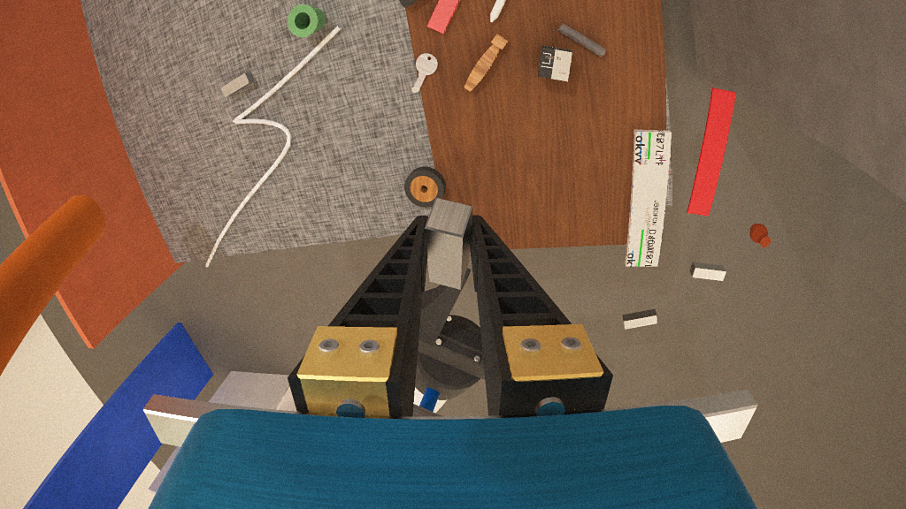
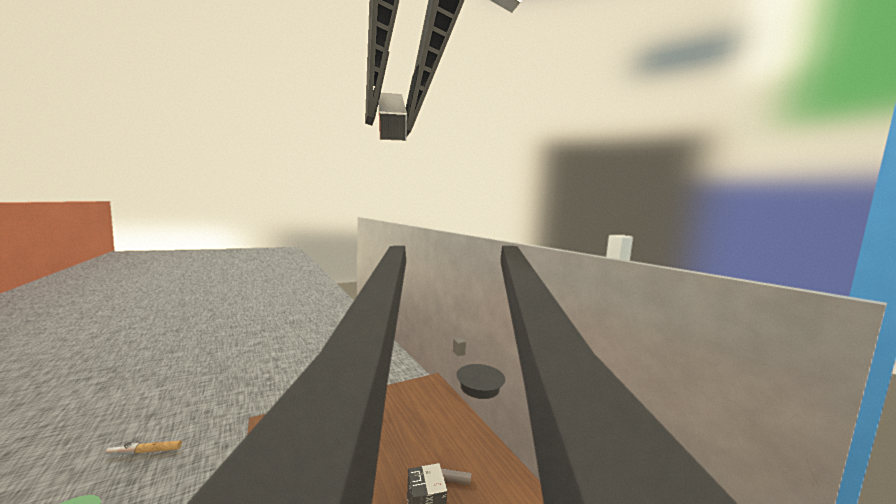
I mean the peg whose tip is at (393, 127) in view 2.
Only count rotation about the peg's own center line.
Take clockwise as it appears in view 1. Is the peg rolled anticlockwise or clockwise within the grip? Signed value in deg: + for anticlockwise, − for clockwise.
-17
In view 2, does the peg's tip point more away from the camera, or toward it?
toward
